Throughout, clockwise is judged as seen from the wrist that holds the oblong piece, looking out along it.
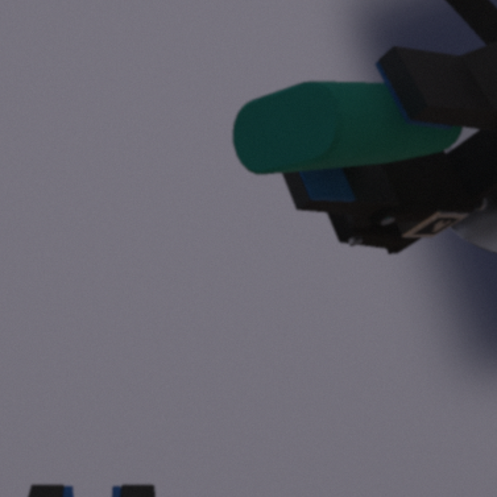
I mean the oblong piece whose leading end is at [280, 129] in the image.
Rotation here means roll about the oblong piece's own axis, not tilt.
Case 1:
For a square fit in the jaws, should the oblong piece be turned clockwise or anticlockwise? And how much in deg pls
22 degrees clockwise
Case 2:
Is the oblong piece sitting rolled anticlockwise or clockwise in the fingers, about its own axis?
Anticlockwise
